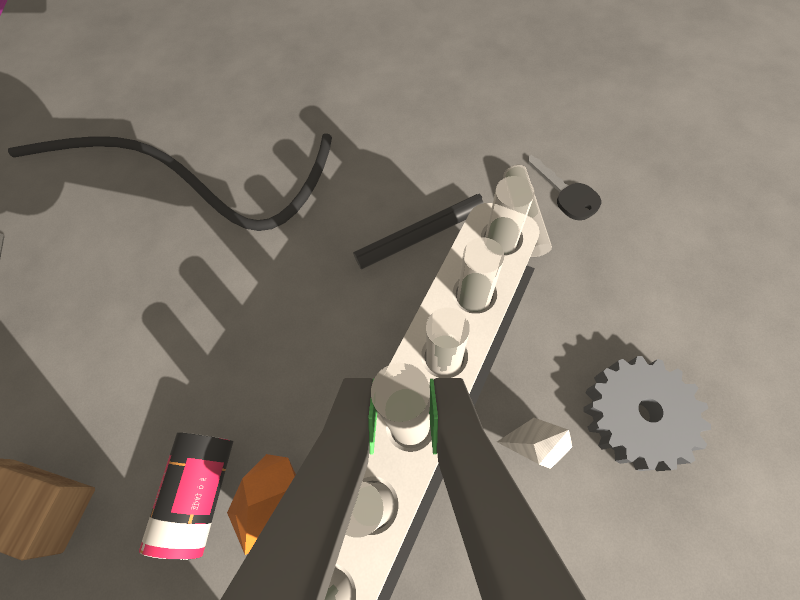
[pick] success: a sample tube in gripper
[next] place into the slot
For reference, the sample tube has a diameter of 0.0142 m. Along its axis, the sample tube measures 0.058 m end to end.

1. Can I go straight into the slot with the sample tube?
Yes. It's lined up and straight, so push it straight in.
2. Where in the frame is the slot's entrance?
(410, 425)
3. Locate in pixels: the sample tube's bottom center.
(410, 424)
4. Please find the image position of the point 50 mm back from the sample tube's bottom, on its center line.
(402, 397)
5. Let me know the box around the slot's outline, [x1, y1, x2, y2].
[389, 404, 431, 447]
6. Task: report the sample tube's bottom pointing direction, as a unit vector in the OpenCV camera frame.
[0.06, 0.40, 0.92]
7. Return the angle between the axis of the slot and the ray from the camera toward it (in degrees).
8°
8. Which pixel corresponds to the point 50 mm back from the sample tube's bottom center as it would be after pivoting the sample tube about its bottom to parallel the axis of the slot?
(402, 397)
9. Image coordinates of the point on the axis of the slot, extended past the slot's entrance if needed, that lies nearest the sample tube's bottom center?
(410, 424)
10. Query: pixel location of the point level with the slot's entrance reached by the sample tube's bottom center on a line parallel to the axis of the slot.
(410, 426)
